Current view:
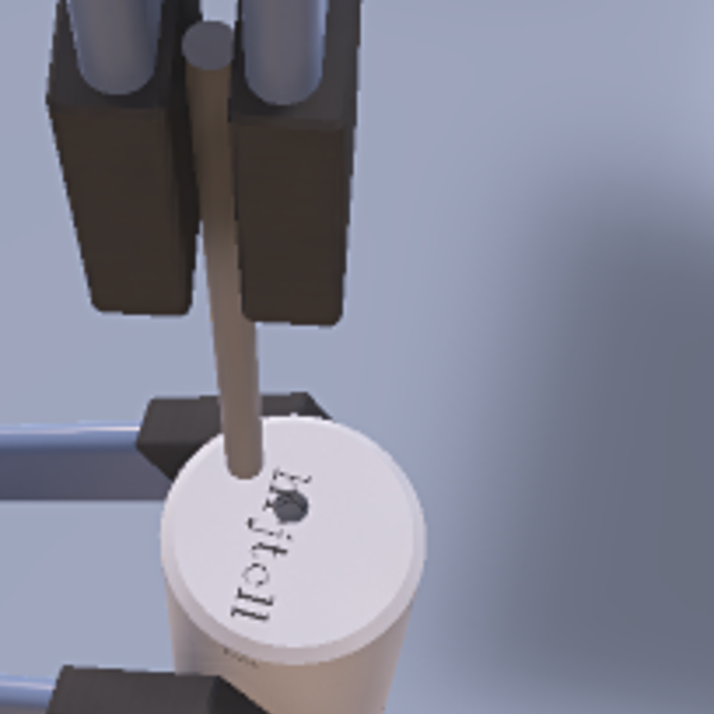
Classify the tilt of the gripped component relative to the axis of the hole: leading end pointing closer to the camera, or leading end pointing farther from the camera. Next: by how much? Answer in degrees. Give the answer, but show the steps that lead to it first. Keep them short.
Leading end at (244, 462)
50 mm back along its center line: (223, 203)
If it were straight, that would be at (247, 210)
The difference has a component of 5.4 px farther from the camera
At about 10.58 px/mm, that's 5.4 / 10.58 = 0.5 mm
Its rear end leans asin(0.5 / 50) = 1° that way, so its leading end points closer to the camera
Final answer: 1 deg closer
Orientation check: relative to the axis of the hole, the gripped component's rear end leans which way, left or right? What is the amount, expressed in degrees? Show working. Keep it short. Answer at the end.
Leading end at (244, 462)
50 mm back along its center line: (223, 203)
If it were straight, that would be at (247, 210)
The difference has a component of 23.5 px left
At about 11.86 px/mm, that's 23.5 / 11.86 = 2.0 mm
Its rear end leans asin(2.0 / 50) = 2° that way, so its leading end points right
Final answer: 2 deg left
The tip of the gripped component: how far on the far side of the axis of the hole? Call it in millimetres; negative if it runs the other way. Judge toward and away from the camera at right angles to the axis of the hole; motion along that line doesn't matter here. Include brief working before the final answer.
Leading end at (244, 462), hole at (290, 506)
Gap along the axis ≈ 26.1 mm
Pushed straight in, it lands at (244, 550)
Its miss has a component of 46.2 px closer to the camera
Scale that way ≈ 7.41 px/mm
Offset = 46.2 / 7.41 = 6.2 mm
Final answer: -6.2
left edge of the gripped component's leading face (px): (225, 461)
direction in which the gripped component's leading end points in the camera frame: [0.00, 0.24, 0.97]
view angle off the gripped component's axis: 25 deg
